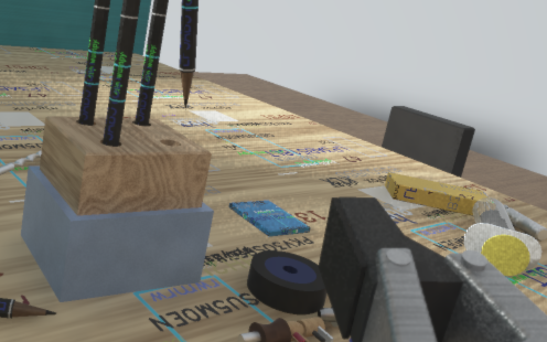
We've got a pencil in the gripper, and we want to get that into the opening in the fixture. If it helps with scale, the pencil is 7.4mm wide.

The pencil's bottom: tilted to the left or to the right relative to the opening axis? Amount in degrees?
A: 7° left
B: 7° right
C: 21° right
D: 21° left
B

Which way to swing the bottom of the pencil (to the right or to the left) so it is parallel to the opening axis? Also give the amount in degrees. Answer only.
left, 7°

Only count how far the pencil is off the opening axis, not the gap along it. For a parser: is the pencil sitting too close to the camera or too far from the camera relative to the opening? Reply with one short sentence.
It is too close to the camera.

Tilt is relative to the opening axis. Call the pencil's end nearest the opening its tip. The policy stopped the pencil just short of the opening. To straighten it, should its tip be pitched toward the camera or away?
Its tip should be pitched toward the camera.
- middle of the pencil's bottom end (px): (185, 107)
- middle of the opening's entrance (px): (170, 142)
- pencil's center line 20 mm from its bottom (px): (187, 65)
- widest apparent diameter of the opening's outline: 21 px
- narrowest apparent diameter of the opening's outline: 6 px
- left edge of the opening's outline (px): (159, 141)
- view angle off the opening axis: 74°
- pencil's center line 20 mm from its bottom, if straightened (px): (193, 65)
